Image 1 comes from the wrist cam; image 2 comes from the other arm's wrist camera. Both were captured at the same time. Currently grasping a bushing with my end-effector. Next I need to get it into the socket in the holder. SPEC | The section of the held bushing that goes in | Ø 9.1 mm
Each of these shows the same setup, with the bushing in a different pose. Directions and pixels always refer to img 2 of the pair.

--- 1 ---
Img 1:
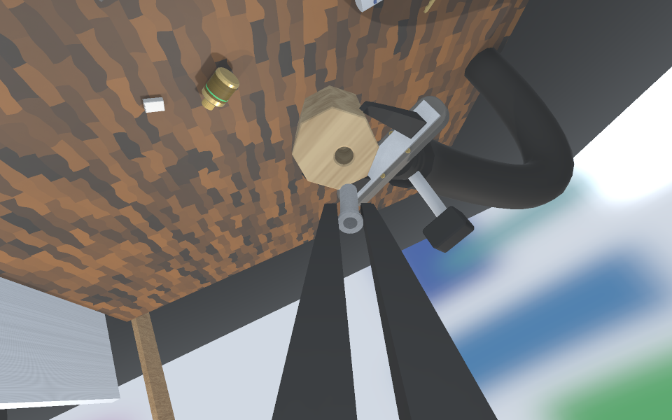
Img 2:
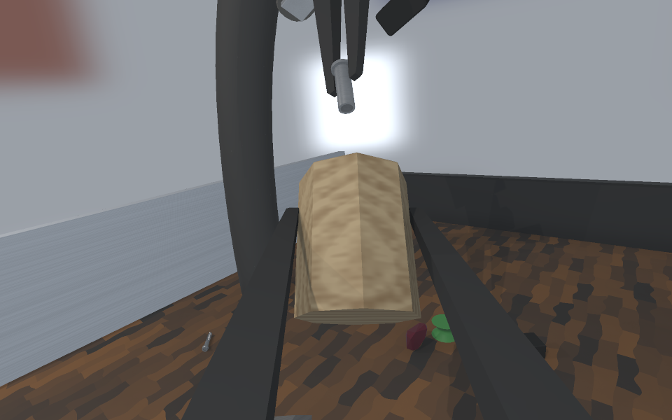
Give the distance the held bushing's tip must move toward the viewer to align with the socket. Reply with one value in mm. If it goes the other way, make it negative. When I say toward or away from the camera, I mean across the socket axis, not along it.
-3
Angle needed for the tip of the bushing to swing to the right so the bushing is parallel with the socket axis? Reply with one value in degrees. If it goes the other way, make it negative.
-4.3
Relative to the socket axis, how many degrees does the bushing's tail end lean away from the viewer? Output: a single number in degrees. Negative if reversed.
-1.1
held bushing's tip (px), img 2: (346, 108)
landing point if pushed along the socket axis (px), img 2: (348, 172)

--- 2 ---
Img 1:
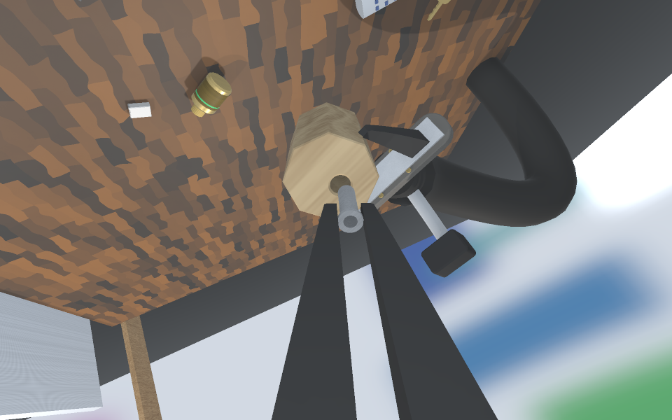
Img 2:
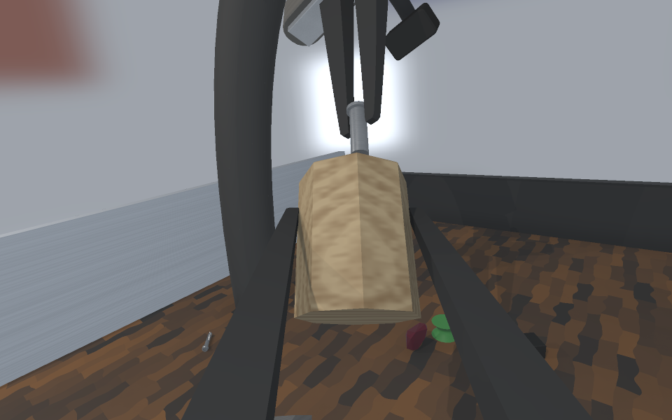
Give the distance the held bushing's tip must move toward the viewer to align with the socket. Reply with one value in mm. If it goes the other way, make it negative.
-1
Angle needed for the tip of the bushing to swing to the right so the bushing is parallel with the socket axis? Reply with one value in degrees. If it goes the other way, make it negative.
0.0
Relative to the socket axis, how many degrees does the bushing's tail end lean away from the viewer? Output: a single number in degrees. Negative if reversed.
0.0
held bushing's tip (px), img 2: (359, 154)
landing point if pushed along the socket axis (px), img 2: (360, 173)

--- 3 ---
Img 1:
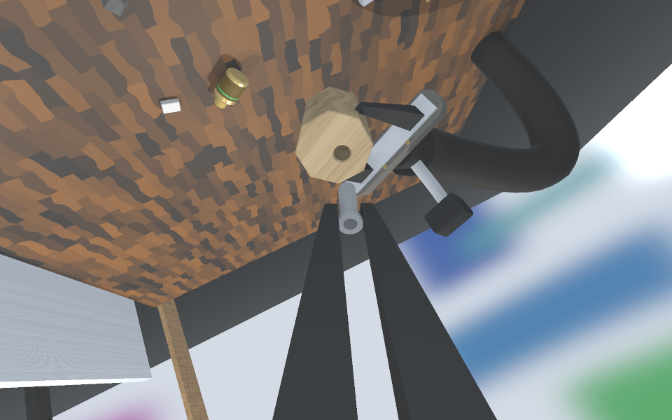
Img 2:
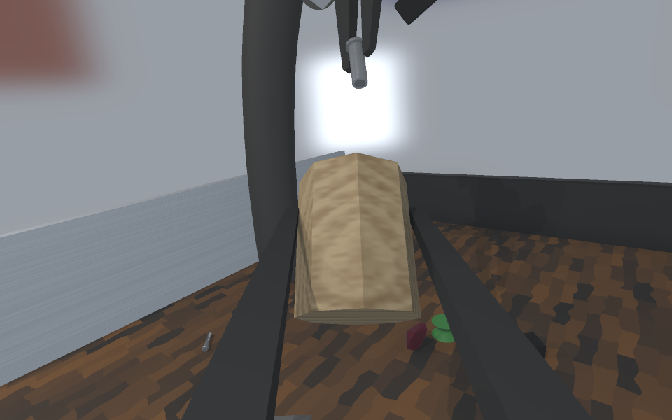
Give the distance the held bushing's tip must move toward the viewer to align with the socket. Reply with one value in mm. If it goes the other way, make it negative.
4
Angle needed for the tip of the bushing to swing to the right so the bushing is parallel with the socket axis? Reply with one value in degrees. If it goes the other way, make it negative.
-2.7
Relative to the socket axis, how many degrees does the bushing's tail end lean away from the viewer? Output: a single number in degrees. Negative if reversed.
-4.0
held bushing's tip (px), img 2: (360, 83)
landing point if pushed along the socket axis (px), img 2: (365, 178)

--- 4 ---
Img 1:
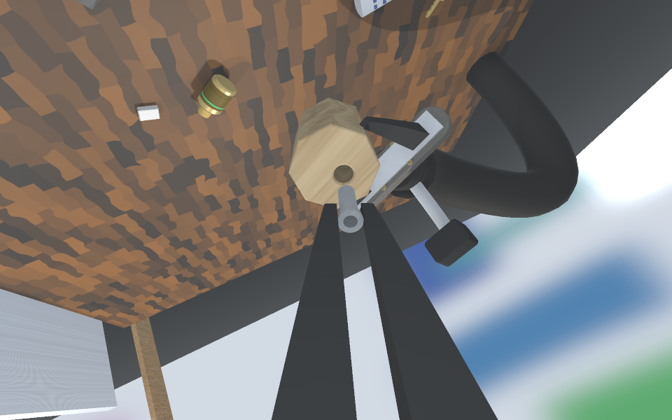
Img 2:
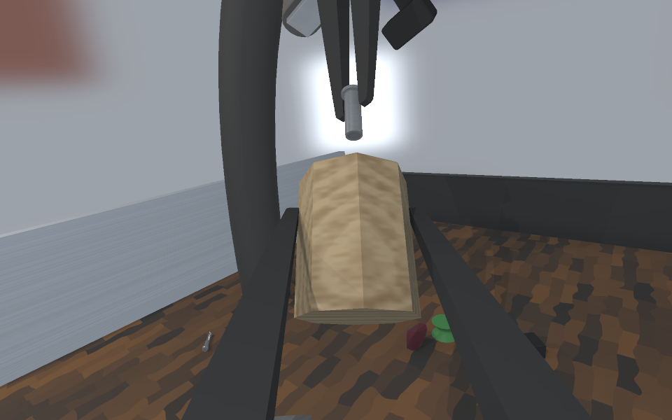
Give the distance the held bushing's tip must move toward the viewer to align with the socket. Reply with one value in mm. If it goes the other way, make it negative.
0
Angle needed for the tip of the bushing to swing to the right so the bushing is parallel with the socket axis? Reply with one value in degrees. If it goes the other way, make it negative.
0.0
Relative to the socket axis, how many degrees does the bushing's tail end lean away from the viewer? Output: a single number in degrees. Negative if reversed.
0.0
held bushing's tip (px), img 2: (353, 135)
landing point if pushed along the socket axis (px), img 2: (355, 175)

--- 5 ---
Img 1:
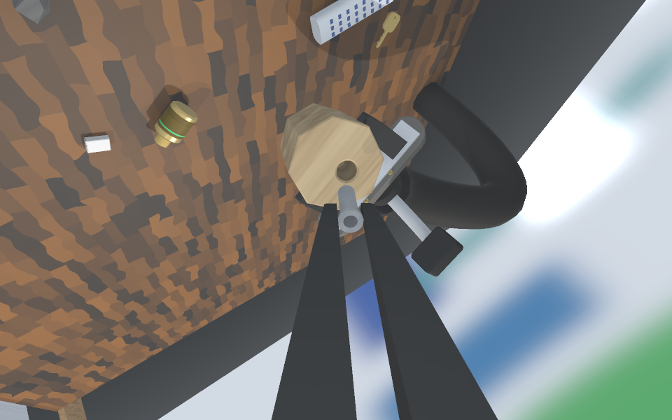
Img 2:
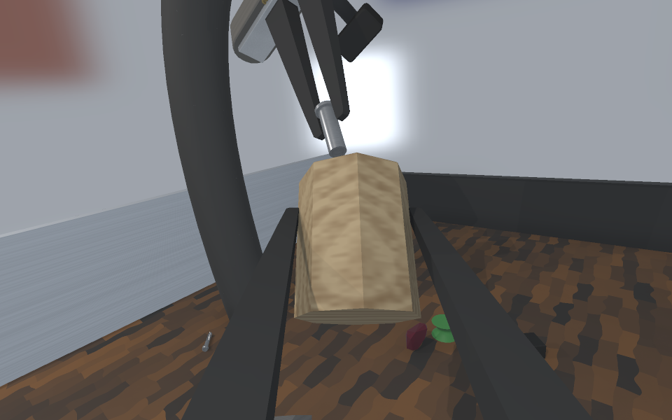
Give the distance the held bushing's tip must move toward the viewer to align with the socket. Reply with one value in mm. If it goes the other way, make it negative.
-4
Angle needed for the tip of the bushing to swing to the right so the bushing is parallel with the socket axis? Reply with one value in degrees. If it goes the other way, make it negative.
-12.2
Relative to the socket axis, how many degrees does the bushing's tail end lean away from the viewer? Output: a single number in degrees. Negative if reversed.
2.2
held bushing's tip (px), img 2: (338, 152)
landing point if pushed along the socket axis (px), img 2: (338, 171)

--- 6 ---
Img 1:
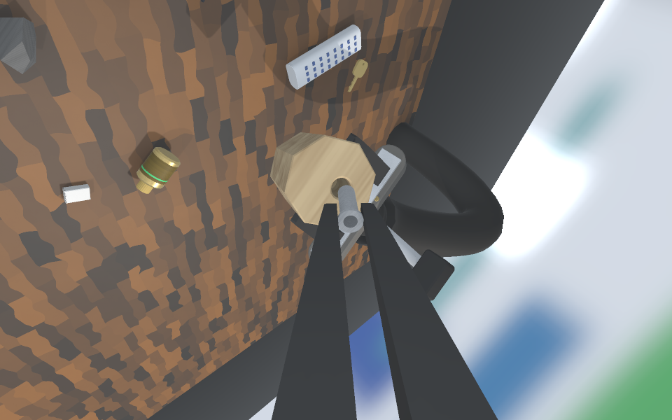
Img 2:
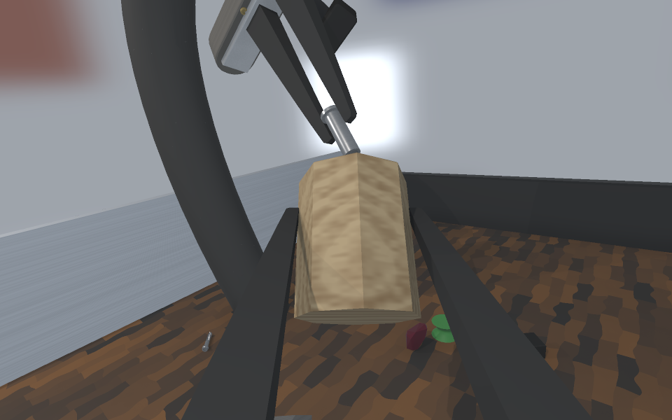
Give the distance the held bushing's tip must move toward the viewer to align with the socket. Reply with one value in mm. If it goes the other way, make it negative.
1
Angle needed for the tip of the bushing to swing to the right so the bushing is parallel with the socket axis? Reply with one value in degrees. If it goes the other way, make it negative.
-21.8
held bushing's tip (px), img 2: (352, 154)
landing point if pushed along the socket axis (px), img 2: (353, 176)
